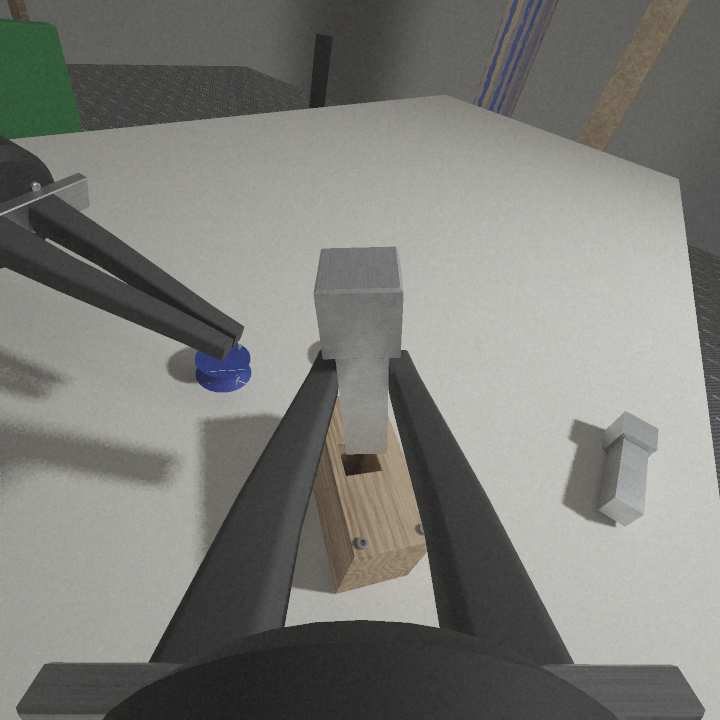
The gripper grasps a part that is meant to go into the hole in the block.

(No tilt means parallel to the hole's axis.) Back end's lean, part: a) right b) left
b
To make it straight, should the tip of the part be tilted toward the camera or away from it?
The tip should be tilted 4° toward the camera.
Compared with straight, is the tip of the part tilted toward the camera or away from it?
The tip is tilted 4° away from the camera.
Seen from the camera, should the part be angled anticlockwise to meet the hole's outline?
Yes
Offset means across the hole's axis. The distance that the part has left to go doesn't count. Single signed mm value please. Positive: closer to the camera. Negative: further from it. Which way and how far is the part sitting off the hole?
4.7
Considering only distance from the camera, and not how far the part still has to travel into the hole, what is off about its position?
It is too close to the camera
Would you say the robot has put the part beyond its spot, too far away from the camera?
No
